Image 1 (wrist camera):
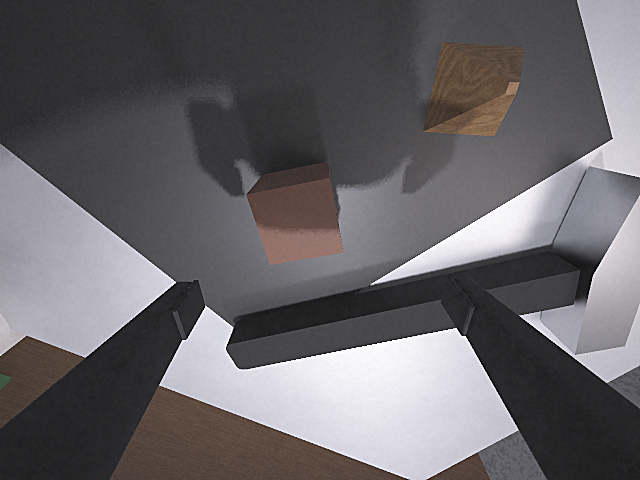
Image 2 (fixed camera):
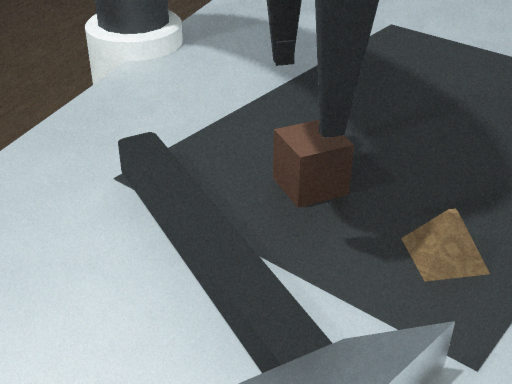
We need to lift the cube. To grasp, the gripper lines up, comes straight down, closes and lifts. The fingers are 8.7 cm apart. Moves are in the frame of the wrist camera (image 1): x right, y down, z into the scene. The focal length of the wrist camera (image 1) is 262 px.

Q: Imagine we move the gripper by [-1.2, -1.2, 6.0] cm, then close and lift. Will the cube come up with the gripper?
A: No.
